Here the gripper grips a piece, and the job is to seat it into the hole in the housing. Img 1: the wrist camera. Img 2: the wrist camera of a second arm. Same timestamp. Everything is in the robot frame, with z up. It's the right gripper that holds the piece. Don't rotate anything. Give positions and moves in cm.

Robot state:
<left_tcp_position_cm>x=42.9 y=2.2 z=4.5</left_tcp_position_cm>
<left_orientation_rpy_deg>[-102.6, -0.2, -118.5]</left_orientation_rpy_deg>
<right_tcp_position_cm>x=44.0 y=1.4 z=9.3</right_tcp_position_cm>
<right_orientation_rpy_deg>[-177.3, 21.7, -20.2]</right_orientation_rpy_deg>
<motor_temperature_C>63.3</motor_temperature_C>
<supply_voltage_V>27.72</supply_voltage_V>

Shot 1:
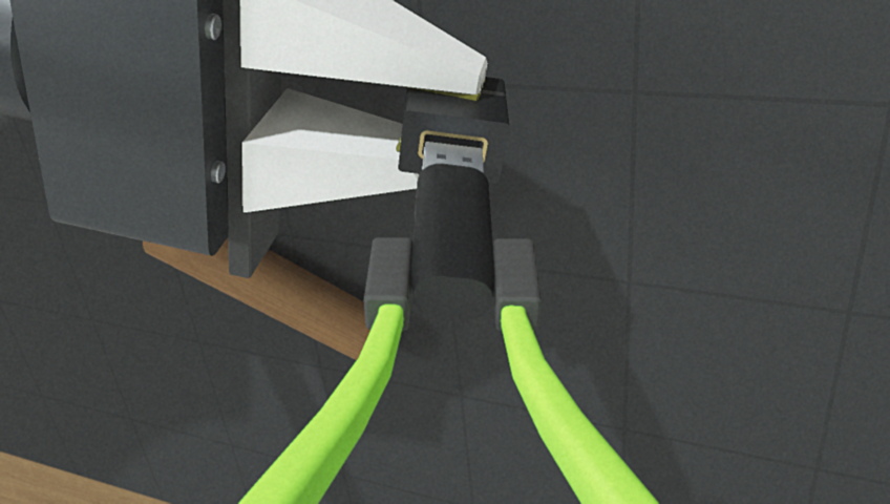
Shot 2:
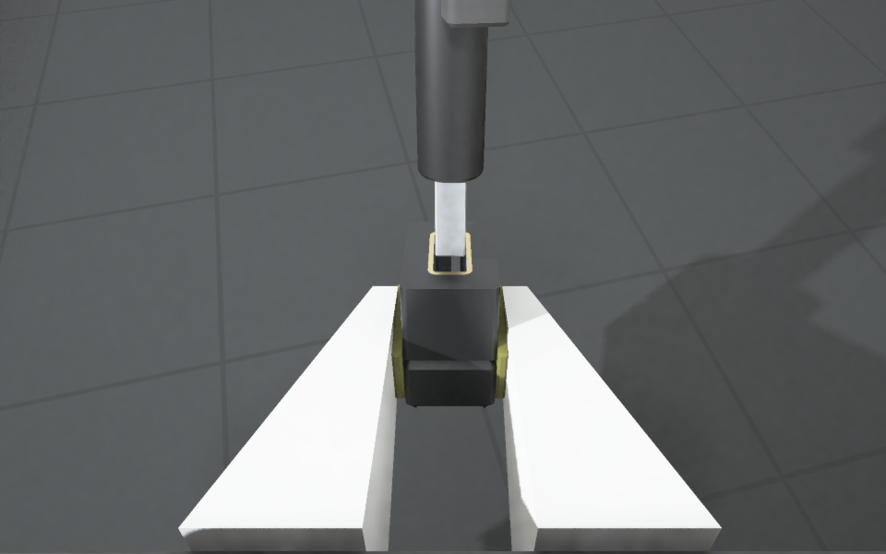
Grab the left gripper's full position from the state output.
x=42.9 y=2.2 z=4.5
